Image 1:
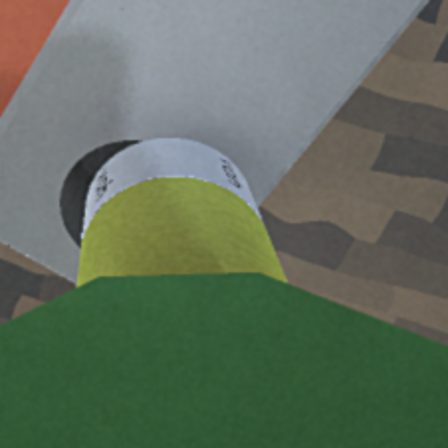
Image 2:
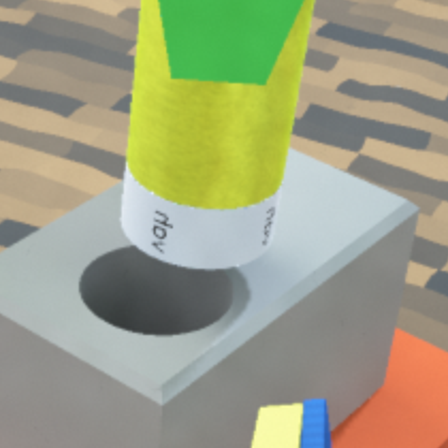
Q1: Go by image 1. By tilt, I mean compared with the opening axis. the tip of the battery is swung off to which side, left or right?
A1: left
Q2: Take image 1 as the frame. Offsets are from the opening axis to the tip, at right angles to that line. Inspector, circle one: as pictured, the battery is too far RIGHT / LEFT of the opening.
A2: Right
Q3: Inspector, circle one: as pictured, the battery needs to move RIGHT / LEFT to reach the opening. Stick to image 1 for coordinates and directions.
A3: Left
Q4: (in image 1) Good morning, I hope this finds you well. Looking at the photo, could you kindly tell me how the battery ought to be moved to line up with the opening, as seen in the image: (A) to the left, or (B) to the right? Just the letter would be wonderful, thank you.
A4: A
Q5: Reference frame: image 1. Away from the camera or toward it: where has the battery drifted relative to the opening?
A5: Toward it
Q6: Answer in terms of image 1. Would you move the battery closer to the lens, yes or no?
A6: No
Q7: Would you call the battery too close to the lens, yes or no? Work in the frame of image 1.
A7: Yes
